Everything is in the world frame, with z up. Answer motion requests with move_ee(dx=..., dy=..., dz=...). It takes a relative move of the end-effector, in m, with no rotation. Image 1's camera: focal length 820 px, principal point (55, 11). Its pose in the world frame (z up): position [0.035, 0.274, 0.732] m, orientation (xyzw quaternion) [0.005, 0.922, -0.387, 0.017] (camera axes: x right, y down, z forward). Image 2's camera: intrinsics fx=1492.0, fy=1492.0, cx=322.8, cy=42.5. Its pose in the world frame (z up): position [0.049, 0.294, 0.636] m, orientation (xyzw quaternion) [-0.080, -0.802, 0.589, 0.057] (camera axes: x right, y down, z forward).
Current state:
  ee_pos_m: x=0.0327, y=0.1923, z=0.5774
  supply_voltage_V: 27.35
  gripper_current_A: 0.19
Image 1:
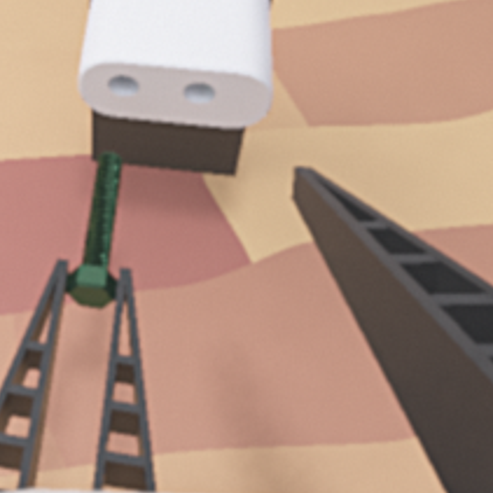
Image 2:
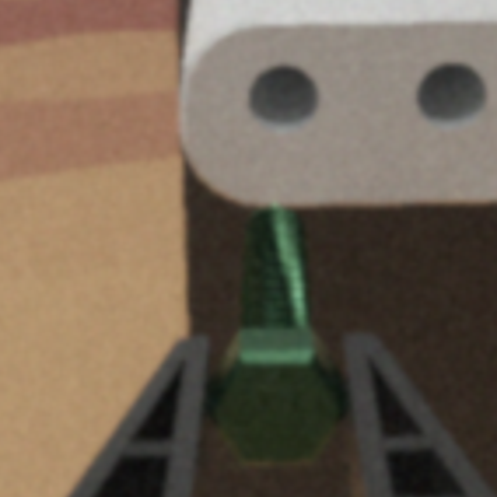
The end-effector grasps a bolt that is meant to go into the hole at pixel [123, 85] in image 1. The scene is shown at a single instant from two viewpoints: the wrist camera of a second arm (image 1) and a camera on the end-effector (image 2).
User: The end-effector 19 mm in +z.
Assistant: move_ee(dx=0.0000, dy=0.0000, dz=0.0190)
